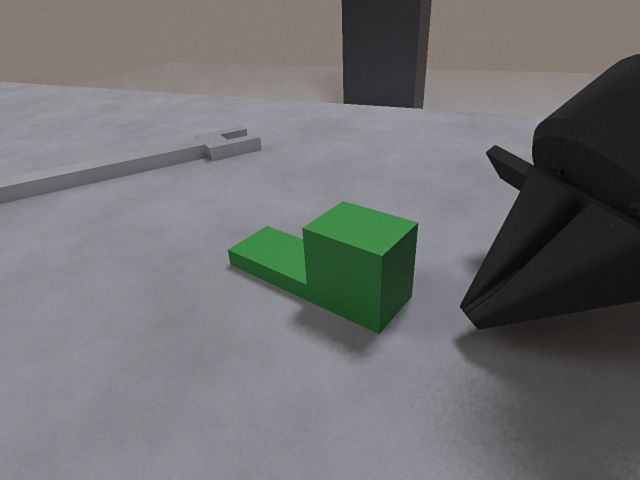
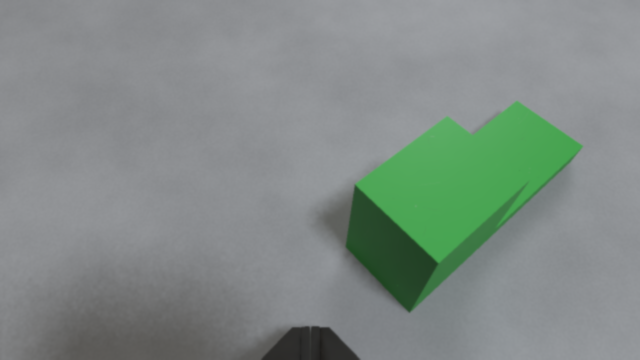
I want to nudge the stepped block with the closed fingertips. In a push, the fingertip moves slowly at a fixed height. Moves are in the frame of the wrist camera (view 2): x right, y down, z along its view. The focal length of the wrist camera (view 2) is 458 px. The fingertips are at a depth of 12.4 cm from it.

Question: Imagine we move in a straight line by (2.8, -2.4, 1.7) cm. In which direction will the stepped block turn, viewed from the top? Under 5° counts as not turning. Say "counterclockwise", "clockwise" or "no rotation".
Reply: no rotation

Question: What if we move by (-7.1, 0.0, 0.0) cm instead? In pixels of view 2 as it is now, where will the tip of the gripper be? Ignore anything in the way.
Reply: (49, 333)
